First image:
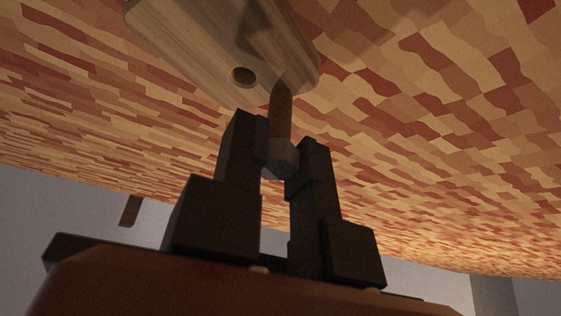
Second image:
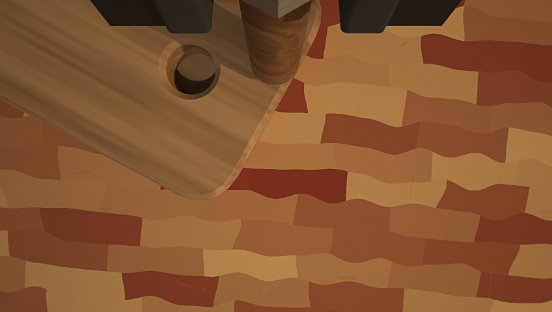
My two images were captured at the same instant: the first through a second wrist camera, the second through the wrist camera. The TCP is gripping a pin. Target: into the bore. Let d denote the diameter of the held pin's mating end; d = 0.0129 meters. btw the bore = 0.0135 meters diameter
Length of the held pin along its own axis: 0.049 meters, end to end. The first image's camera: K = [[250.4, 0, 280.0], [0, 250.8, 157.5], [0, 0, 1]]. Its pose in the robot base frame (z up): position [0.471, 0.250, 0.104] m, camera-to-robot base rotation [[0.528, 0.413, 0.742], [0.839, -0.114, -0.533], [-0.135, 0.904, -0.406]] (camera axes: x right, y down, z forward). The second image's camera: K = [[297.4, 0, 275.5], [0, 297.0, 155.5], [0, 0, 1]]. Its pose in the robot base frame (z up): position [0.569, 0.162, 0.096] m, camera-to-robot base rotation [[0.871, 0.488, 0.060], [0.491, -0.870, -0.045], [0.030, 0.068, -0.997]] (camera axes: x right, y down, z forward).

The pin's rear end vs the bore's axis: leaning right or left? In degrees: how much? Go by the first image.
right, 1.9°
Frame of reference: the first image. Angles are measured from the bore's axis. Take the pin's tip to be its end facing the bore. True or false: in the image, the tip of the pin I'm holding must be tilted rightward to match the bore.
True
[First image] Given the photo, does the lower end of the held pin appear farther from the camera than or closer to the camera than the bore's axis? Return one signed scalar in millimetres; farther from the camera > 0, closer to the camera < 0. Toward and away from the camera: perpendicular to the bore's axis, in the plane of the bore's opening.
5.4
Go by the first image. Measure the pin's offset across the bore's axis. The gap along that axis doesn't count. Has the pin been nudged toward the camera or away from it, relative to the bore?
Away from it
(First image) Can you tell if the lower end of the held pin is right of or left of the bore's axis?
right
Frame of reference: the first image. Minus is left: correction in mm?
-22.3 mm
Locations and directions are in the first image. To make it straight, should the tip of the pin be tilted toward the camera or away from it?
The tip should be tilted 10.8° toward the camera.
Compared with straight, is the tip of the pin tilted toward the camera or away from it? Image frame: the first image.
The tip is tilted 10.8° away from the camera.
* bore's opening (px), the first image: [243, 78]
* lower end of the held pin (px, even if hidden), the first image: [281, 96]
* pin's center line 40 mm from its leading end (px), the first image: [276, 154]
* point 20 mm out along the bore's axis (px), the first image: [235, 109]
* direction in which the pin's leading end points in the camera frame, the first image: [0.06, -0.82, 0.56]
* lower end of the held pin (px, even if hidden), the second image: [275, 62]
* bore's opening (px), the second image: [189, 68]
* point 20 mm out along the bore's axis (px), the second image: [163, 45]
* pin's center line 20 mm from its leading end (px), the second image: [275, 19]
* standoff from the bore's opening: 1.2 mm
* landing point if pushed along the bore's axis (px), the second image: [274, 63]
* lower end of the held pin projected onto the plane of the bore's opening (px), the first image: [281, 94]
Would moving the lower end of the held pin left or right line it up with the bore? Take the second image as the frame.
left
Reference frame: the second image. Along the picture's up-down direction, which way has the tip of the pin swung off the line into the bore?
Downward
